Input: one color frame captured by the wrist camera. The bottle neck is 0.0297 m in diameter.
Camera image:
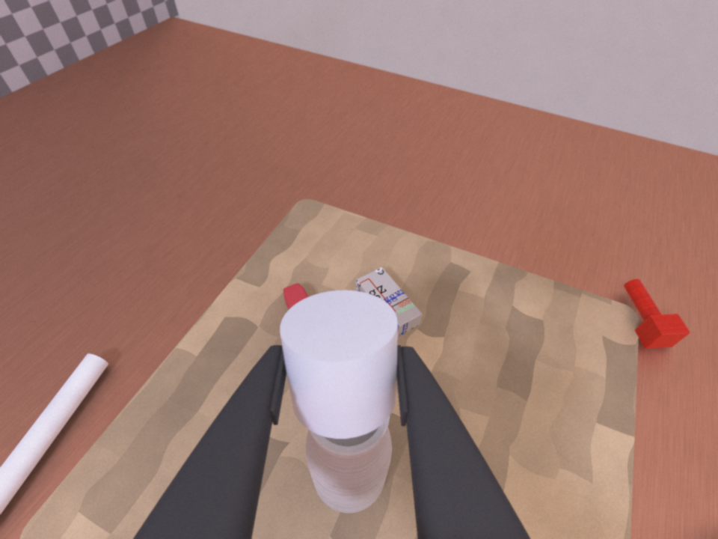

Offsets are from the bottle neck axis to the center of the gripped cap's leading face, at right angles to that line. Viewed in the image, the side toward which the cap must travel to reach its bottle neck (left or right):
Right

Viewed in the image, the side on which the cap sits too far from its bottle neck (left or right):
Left

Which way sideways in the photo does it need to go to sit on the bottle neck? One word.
right

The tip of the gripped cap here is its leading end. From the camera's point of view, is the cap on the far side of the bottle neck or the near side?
The far side

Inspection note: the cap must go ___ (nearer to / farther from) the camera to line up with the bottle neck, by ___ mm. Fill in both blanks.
Nearer to, 1 mm

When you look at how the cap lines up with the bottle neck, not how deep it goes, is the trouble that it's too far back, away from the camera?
Yes

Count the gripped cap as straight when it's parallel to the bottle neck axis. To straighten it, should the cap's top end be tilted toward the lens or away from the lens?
Toward the lens, 22 degrees.

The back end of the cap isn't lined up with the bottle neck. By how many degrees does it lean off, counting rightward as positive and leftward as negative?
-2°
